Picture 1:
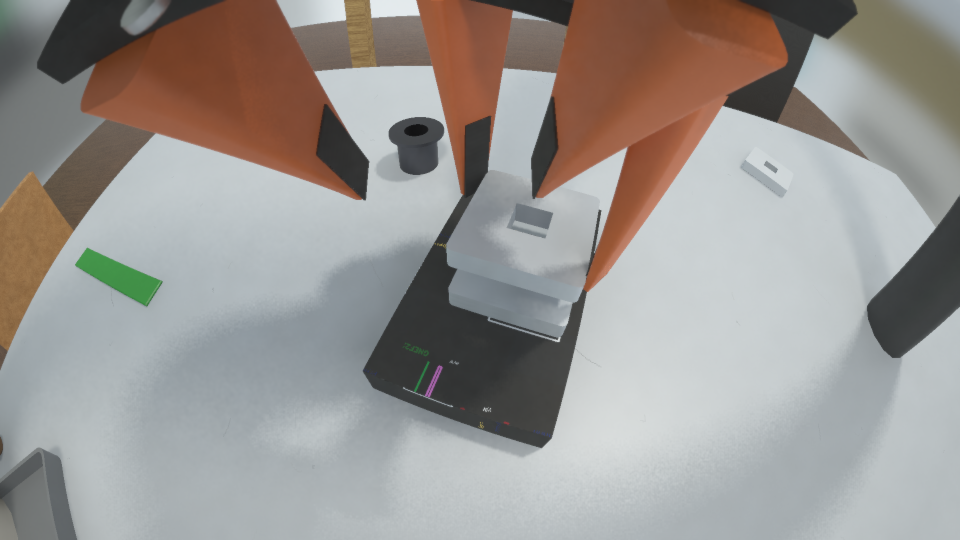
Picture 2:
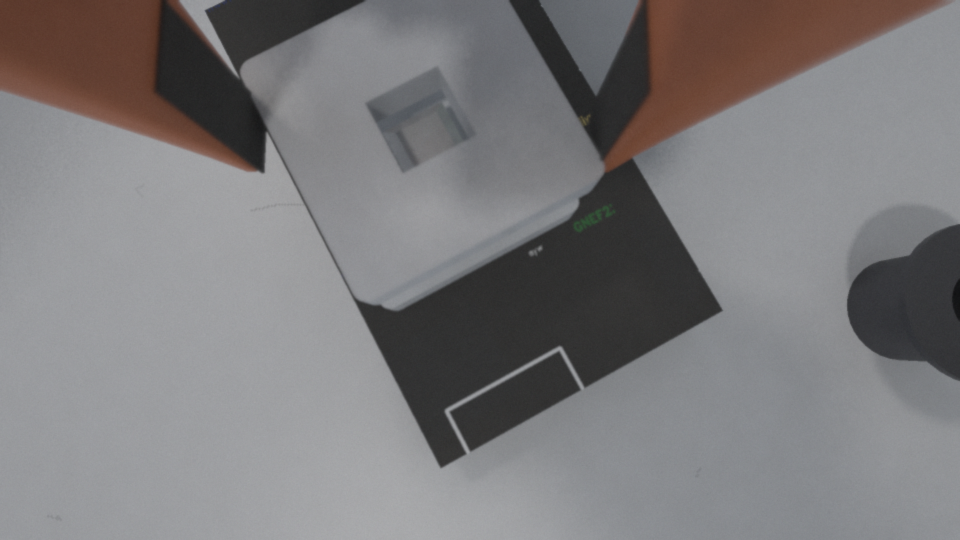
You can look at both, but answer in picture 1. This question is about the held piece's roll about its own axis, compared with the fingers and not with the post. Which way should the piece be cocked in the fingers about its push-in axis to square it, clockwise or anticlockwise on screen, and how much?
clockwise, 28°
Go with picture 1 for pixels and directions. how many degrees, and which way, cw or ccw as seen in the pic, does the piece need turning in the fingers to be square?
28° cw
